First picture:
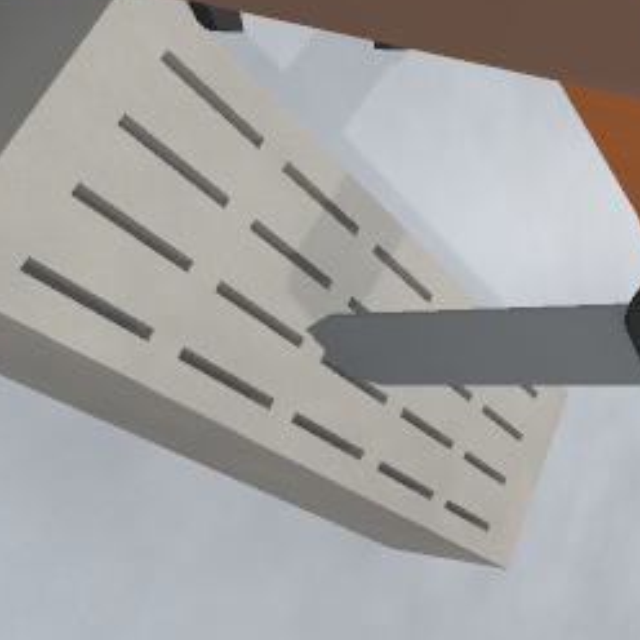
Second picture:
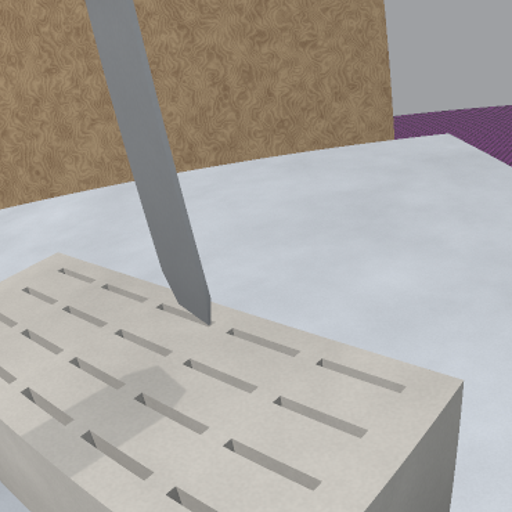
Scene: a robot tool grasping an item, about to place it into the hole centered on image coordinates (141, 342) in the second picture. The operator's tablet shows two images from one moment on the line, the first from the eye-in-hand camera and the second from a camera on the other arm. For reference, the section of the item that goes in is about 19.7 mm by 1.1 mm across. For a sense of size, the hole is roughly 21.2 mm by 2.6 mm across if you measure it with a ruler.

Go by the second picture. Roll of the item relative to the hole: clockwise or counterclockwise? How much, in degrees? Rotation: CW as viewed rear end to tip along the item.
14° clockwise
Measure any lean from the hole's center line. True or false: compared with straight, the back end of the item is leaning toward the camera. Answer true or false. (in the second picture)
true
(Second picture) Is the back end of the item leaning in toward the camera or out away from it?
toward
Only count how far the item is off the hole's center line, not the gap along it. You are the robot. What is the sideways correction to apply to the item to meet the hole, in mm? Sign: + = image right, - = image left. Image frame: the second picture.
-13.6 mm
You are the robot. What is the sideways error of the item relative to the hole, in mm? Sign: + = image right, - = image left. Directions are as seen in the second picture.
+13.6 mm
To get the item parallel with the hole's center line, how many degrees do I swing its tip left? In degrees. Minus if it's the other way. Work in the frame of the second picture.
4
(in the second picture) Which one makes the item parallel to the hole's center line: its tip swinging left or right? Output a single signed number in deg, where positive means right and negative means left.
-4
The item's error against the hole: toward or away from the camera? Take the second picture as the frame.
Toward
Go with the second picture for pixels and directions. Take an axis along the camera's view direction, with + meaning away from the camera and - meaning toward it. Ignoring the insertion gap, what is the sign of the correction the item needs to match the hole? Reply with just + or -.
+
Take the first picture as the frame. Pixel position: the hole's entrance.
[355, 380]
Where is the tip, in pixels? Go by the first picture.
[327, 352]
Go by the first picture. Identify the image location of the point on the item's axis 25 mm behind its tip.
[426, 350]
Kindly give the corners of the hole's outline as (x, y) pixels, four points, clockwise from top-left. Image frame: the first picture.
[324, 352], [388, 396], [384, 405], [319, 362]
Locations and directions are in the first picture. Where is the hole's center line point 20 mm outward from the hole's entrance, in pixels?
[422, 386]
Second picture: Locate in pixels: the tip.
[194, 313]
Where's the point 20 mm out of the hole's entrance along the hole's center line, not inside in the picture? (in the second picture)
[122, 271]
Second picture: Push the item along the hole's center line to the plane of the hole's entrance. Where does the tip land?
[203, 357]
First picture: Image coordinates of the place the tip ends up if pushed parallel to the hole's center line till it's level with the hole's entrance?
[285, 349]
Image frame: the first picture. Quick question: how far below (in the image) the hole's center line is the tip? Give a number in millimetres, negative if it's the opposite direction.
-5.6
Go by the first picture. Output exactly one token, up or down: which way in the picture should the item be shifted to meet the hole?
down
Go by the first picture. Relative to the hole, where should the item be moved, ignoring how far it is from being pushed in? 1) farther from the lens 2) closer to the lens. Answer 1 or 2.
1
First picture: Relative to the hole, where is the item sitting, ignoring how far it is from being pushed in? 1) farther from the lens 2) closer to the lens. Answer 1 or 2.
2
